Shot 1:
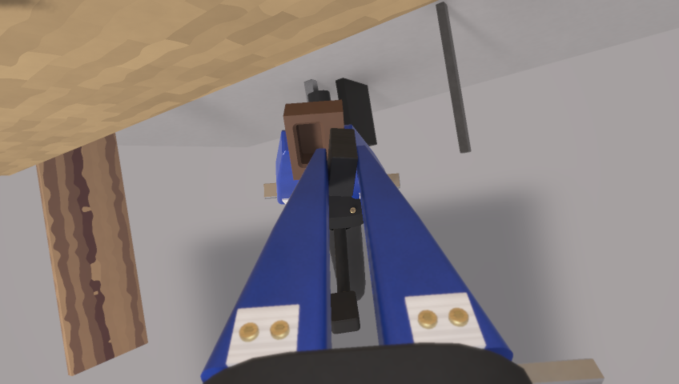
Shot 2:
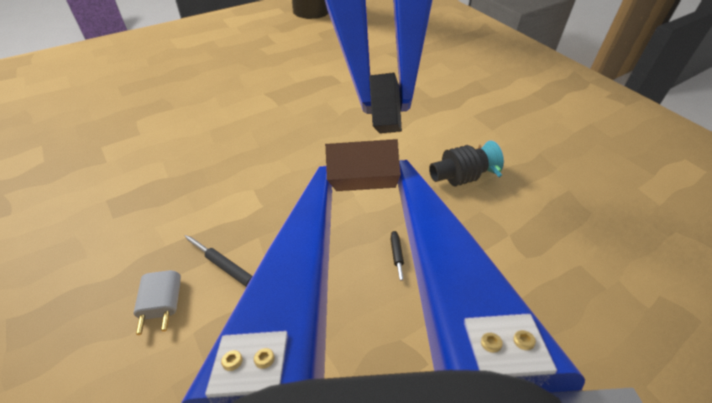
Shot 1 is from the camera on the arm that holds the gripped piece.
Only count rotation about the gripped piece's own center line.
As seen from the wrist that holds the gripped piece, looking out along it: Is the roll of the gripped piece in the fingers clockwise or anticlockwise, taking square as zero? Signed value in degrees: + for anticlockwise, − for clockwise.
-8
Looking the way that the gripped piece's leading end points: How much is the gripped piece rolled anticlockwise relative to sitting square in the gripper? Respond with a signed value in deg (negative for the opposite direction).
-8
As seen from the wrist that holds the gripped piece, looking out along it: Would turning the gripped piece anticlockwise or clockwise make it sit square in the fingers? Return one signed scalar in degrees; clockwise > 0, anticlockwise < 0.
-8
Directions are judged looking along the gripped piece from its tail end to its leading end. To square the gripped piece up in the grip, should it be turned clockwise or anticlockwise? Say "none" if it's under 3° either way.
Anticlockwise
